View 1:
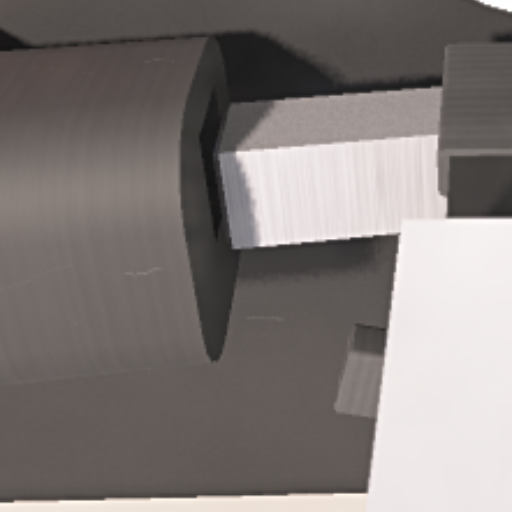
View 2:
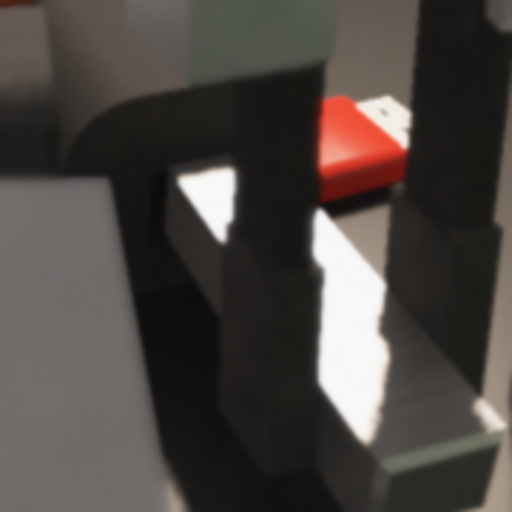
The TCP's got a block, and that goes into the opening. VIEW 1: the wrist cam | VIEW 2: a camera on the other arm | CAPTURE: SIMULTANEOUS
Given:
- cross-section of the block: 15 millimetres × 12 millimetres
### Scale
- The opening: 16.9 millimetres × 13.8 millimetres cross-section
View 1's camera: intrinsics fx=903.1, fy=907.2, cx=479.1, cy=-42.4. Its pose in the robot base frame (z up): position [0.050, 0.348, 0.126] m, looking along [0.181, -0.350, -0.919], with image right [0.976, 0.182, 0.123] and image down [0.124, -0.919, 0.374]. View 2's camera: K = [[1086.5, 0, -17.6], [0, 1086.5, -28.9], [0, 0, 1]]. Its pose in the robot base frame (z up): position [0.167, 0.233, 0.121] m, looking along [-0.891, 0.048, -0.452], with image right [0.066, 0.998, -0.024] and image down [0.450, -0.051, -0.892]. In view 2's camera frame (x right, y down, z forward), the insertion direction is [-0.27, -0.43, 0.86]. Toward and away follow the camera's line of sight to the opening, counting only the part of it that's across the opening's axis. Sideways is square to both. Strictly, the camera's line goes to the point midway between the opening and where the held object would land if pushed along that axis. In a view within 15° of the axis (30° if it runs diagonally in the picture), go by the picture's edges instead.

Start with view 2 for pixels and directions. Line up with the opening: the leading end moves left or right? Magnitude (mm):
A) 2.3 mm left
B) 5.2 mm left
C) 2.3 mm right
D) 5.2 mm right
A
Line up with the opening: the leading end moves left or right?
left
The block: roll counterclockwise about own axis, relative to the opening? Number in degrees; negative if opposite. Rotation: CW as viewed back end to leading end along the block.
0
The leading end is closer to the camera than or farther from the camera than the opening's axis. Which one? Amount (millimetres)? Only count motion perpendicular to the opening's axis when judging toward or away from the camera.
3.2 mm closer
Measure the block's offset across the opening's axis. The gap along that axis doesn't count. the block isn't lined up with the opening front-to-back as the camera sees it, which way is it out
forward, toward the camera
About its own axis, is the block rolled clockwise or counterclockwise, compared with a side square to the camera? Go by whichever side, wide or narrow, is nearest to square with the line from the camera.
clockwise
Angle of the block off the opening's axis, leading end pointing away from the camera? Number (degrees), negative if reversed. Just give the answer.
0
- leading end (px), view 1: [224, 175]
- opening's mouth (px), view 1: [215, 161]
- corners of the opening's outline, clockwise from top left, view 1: [214, 83], [229, 182], [215, 243], [198, 137]
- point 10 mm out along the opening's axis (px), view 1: [287, 155]
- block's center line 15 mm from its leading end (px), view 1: [336, 165]
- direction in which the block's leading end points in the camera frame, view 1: [-0.99, 0.06, -0.11]
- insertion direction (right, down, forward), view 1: [-0.99, 0.06, -0.11]
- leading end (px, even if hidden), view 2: [211, 186]
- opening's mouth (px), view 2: [202, 200]
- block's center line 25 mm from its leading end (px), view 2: [300, 305]
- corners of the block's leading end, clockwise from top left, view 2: [172, 166], [255, 150], [249, 205], [168, 222]
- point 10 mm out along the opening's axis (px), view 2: [233, 243]
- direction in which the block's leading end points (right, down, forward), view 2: [-0.27, -0.43, 0.86]
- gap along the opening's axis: 1.9 mm
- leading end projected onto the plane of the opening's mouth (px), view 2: [206, 178]
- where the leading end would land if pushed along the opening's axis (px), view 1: [210, 176]
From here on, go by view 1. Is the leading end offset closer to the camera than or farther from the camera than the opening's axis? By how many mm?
3.4 mm closer
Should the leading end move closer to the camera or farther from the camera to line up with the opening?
farther
